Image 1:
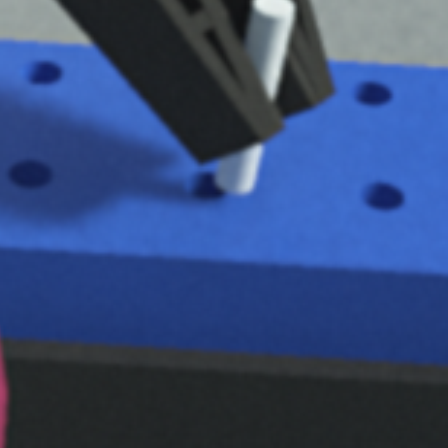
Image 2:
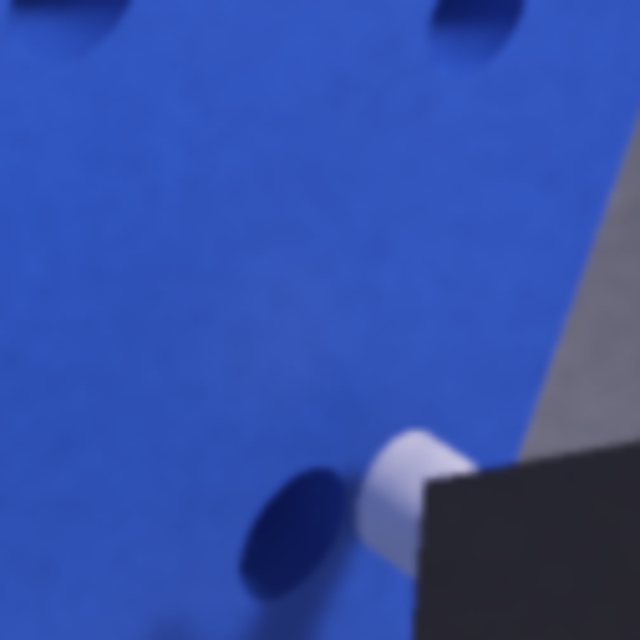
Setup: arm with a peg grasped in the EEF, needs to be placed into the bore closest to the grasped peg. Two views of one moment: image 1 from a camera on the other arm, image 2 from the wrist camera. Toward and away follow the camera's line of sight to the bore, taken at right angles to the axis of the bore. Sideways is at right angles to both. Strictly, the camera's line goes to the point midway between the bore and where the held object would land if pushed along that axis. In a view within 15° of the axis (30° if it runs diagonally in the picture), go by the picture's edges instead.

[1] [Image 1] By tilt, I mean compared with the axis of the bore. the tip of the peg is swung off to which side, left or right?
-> left

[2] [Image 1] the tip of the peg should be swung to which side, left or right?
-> right

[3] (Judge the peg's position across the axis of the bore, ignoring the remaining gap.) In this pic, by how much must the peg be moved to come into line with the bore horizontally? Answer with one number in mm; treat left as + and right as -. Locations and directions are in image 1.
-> +4.0 mm

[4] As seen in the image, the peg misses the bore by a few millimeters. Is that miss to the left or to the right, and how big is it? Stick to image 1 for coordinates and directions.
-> To the right, 4.0 mm

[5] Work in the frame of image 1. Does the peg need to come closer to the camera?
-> No.

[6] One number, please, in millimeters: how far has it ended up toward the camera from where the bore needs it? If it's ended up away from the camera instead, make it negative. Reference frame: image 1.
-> +2.3 mm
